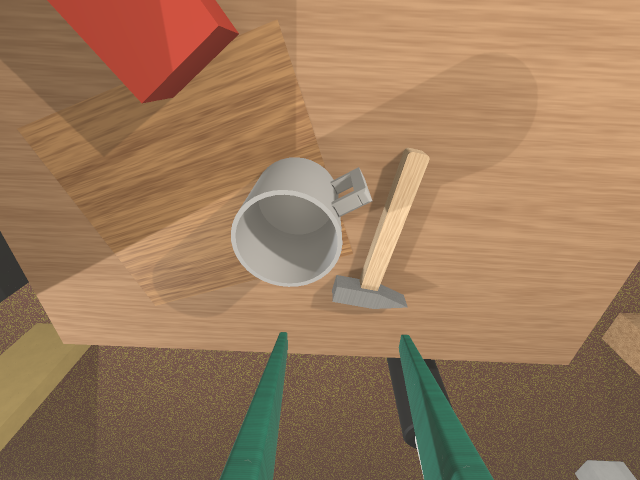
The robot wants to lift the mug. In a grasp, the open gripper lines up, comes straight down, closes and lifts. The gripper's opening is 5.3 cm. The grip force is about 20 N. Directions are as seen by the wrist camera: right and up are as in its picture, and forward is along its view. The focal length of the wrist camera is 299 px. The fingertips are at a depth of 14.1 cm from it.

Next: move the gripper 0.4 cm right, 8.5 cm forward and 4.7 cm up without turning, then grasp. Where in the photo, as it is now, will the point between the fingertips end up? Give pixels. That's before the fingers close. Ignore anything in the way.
(340, 241)

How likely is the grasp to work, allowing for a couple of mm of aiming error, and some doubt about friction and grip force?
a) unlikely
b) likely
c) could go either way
c
